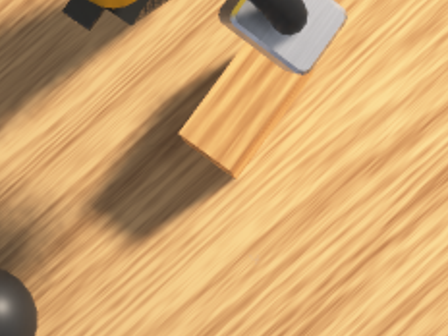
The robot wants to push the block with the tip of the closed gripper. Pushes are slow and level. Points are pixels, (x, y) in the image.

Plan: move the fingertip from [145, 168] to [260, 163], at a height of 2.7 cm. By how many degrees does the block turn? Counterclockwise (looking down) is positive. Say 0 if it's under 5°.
26
